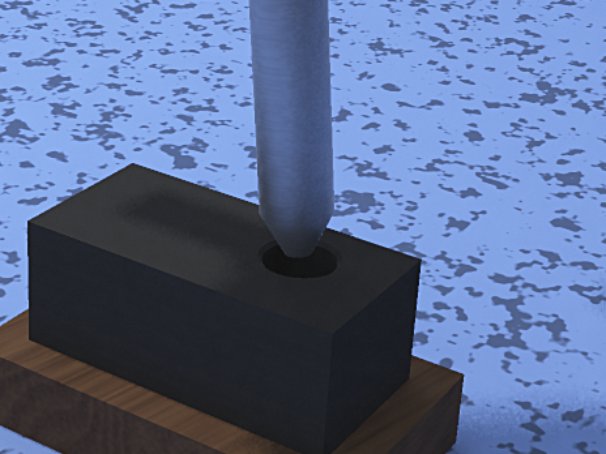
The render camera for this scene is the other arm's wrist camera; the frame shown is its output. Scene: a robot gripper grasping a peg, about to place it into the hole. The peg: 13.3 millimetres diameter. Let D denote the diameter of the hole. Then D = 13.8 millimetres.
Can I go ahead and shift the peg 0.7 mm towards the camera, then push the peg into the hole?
Not yet. That move goes the wrong way. Swing the peg's upper end 6 deg right and 3 deg towards the camera, pivoting on its tip. Shift the peg 0.7 mm away from the camera. Then push it straight in.

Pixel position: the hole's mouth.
(300, 257)

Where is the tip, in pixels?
(298, 251)

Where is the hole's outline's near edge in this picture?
(298, 275)

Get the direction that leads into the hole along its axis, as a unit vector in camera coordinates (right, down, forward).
[-0.06, 0.91, 0.41]

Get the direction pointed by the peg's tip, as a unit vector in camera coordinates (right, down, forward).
[0.04, 0.93, 0.36]

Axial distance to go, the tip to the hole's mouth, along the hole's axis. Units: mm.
1.5 mm

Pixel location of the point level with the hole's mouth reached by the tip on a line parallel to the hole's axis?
(298, 258)

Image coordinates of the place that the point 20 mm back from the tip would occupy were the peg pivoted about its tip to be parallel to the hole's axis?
(305, 150)

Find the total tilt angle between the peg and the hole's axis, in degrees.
6
